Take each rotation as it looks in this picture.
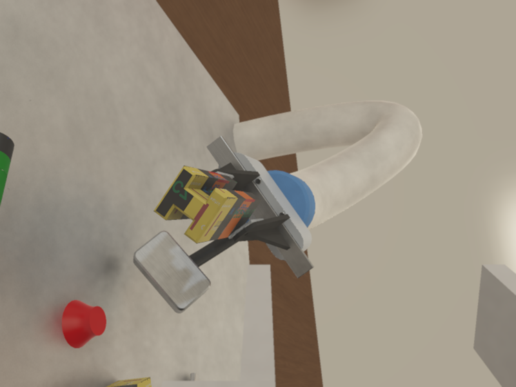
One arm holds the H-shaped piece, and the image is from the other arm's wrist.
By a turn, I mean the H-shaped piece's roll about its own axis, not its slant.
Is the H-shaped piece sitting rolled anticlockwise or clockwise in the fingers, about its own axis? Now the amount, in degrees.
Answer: anticlockwise, 19.2°
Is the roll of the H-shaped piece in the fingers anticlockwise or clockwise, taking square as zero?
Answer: anticlockwise
